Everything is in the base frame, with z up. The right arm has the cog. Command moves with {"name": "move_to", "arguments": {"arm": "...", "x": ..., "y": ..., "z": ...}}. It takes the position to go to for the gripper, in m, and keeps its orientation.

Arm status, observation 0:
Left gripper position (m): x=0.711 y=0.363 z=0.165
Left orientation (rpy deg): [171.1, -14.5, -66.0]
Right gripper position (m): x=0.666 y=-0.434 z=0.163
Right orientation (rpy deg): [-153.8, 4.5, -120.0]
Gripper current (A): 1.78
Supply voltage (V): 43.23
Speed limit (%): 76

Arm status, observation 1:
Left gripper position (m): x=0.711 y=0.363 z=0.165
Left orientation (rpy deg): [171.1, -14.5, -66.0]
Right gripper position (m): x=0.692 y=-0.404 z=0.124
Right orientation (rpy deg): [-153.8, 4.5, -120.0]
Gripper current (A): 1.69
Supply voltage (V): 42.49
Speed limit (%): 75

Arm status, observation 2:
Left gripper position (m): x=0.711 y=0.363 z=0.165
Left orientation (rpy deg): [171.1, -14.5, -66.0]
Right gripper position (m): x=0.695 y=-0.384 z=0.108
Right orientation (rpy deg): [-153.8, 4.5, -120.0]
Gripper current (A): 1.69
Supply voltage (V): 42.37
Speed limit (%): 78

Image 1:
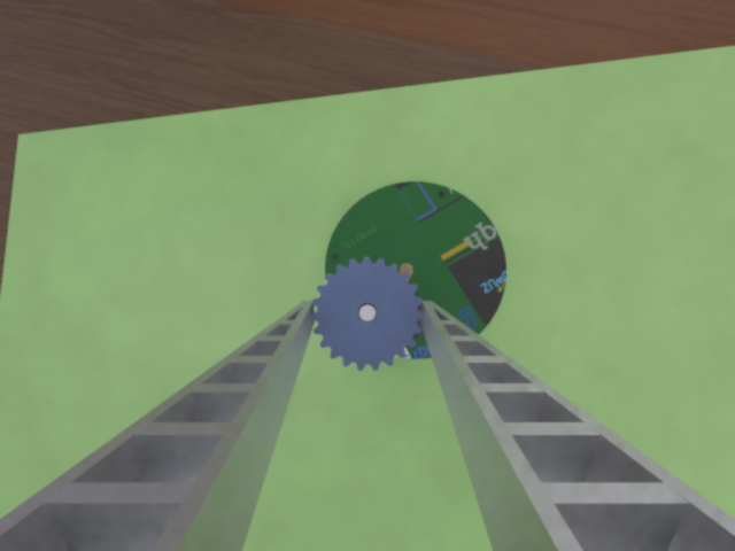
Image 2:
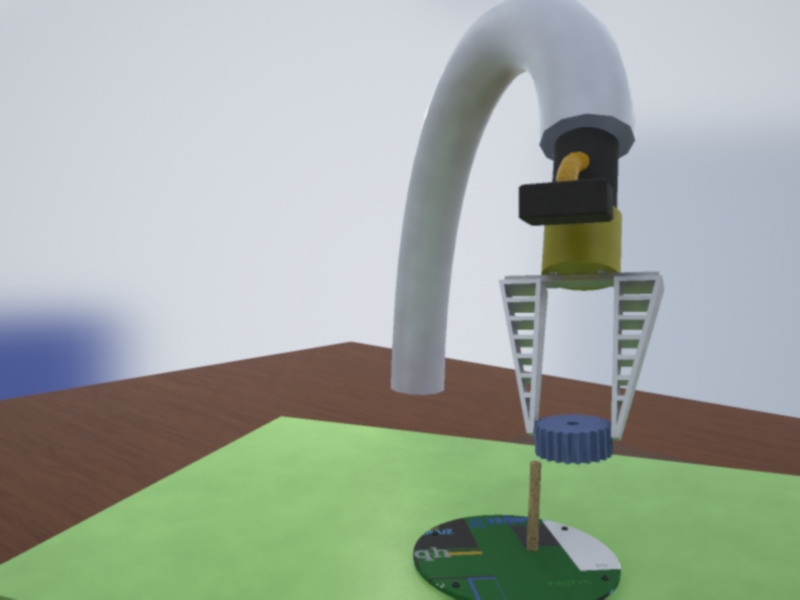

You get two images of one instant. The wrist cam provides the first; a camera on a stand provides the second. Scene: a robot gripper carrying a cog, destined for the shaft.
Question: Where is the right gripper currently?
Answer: x=0.695 y=-0.384 z=0.108

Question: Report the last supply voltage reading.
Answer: 42.37 V

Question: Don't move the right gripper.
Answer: {"name": "move_to", "arguments": {"arm": "right", "x": 0.695, "y": -0.384, "z": 0.108}}

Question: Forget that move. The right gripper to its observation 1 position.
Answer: {"name": "move_to", "arguments": {"arm": "right", "x": 0.692, "y": -0.404, "z": 0.124}}
